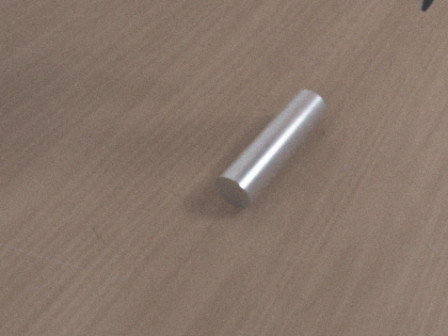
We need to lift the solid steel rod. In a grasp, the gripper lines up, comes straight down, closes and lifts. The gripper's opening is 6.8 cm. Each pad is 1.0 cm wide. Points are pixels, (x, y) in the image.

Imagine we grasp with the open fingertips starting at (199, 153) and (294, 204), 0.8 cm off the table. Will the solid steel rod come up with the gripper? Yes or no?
Yes
